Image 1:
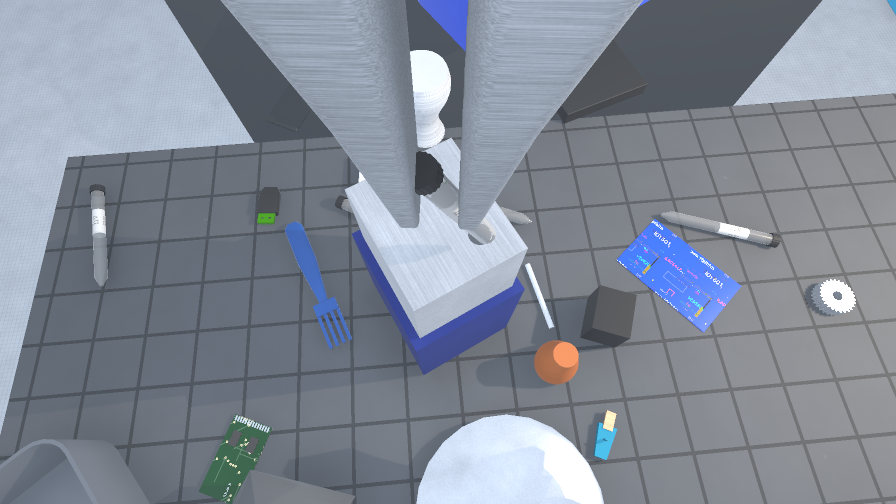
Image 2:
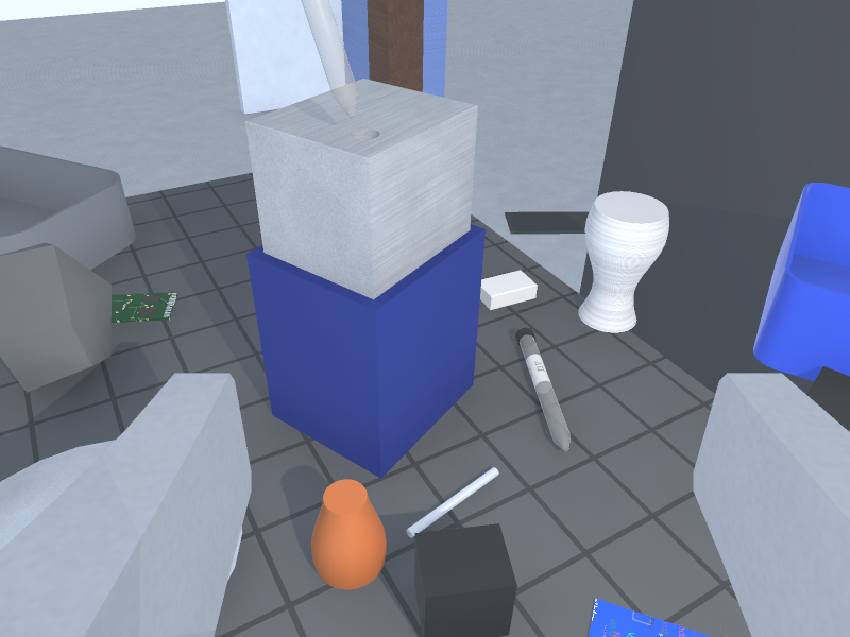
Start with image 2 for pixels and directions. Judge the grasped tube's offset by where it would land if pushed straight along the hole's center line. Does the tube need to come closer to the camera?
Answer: No.
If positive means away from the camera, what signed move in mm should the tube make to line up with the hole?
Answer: +5.7 mm
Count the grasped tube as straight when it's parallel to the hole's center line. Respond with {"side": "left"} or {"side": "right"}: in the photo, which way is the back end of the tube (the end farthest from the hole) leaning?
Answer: {"side": "left"}
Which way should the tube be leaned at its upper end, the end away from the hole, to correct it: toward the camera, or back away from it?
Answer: Toward the camera
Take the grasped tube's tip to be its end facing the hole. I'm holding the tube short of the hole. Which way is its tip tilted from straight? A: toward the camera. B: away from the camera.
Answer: A
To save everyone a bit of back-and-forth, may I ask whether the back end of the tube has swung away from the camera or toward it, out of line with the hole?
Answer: Away
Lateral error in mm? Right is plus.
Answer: -4.2 mm
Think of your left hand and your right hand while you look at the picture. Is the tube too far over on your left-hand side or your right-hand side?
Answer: It's too far over on the left-hand side.
